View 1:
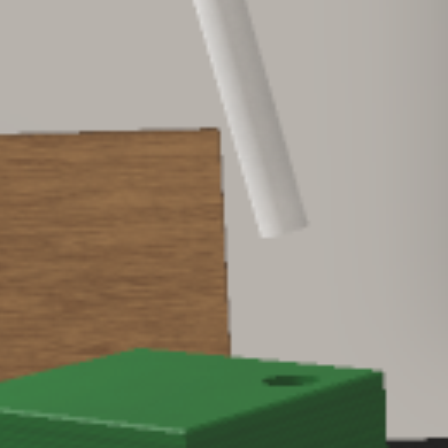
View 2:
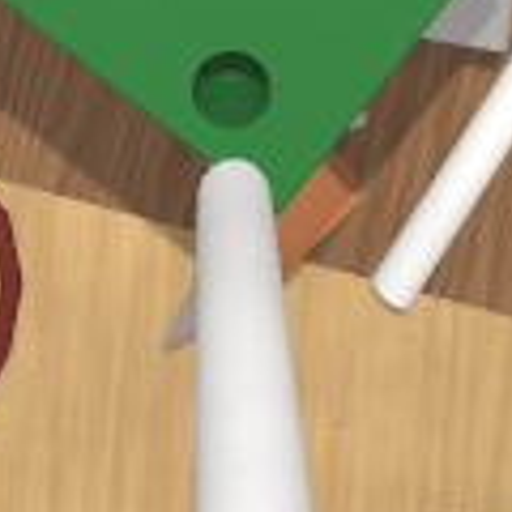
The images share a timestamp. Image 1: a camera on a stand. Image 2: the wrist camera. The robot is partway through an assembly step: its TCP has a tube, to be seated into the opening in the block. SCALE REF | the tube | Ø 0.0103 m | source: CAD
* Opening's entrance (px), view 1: (291, 380)
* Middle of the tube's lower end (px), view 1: (285, 231)
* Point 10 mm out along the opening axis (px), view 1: (289, 333)
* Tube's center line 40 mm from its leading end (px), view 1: (231, 43)
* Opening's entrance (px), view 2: (231, 90)
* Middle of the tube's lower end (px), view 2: (234, 199)
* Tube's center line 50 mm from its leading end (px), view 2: (242, 335)
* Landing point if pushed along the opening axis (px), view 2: (237, 90)
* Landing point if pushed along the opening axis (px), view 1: (291, 379)
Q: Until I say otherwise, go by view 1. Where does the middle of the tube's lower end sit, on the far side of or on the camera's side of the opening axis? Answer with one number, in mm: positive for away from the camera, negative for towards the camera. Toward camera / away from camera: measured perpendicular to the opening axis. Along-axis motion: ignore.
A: 1.0
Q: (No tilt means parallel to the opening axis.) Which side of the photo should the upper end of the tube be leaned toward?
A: The right.
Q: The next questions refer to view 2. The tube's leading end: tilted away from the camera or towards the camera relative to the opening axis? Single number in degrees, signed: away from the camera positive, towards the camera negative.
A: 13
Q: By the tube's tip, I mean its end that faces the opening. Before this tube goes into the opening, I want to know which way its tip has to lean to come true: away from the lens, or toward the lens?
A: Toward the lens
